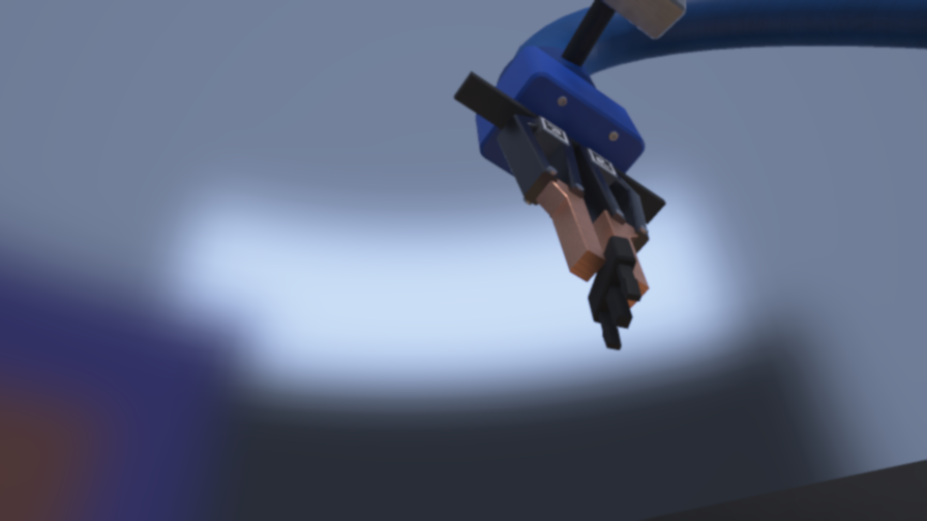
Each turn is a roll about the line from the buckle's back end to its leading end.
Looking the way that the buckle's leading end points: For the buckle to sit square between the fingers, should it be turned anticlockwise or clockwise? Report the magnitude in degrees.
21.6° anticlockwise

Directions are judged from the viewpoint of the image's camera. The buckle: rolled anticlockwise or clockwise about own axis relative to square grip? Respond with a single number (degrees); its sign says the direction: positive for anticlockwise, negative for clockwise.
21.6

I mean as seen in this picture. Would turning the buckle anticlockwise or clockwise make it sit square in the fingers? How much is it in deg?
21.6° clockwise

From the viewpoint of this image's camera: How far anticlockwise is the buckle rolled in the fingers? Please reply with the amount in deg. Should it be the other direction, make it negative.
21.6
